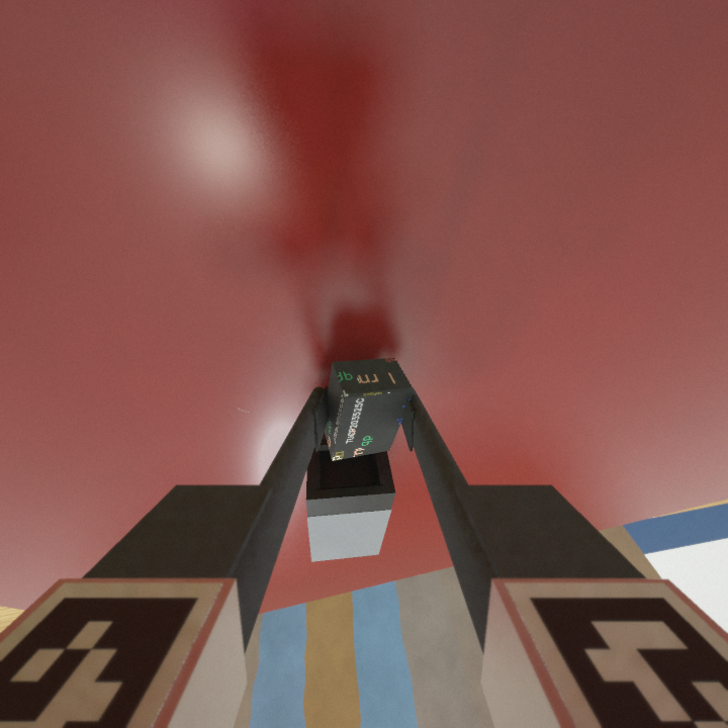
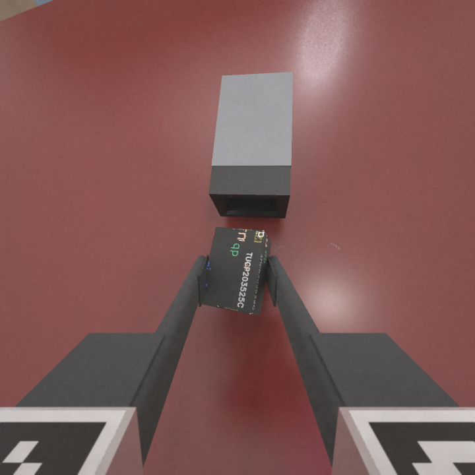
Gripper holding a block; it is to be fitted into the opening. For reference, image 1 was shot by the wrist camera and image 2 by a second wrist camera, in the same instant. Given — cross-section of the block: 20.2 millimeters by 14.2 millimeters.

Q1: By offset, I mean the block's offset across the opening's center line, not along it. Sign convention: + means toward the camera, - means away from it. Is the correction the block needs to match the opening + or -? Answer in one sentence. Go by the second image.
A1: The correction is +.

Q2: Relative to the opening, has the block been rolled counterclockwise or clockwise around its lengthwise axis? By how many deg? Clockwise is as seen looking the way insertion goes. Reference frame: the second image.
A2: 11.2 degrees counterclockwise

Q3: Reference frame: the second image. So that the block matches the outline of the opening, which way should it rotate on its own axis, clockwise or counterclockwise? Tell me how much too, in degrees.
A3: 11.2 degrees clockwise

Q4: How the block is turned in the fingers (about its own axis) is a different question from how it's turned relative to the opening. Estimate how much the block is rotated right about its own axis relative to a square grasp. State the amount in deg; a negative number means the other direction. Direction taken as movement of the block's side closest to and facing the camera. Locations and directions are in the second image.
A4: -18.0

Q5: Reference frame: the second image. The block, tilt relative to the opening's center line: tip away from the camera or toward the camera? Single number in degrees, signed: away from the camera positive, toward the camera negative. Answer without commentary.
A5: 0.5

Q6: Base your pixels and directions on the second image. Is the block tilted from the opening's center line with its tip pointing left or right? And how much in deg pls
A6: 6.1 degrees right

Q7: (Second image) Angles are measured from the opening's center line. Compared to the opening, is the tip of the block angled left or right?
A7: Right.
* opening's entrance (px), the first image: [349, 464]
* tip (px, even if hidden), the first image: [355, 438]
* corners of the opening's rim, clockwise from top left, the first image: [319, 448], [374, 445], [380, 481], [319, 486]
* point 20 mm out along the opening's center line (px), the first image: [351, 429]
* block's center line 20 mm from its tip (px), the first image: [366, 399]
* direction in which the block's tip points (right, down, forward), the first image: [-0.18, 0.76, 0.63]
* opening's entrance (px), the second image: [250, 207]
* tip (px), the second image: [244, 233]
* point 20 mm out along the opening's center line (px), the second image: [247, 255]
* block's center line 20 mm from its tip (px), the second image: [235, 282]
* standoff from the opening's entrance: 11 mm
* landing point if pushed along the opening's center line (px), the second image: [246, 210]
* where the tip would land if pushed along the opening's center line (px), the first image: [353, 456]
